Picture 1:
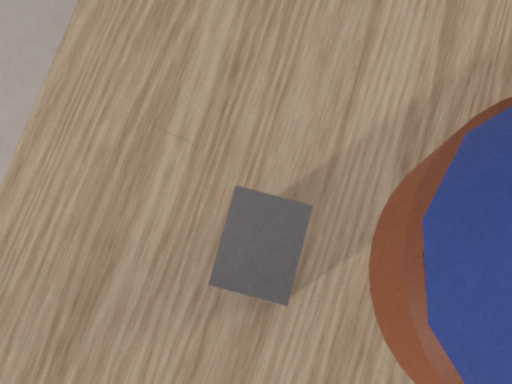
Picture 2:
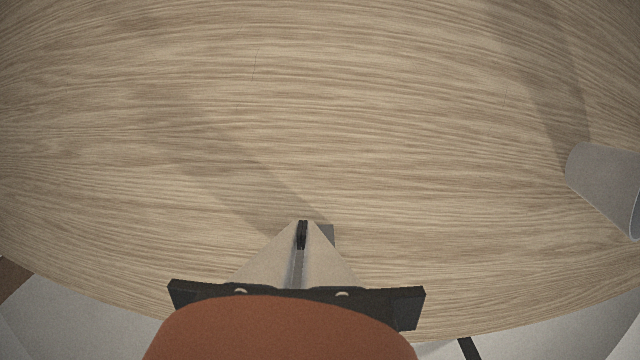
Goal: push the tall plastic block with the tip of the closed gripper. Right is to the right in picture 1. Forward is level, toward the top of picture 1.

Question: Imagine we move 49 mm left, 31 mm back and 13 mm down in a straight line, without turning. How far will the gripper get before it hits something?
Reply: All the way
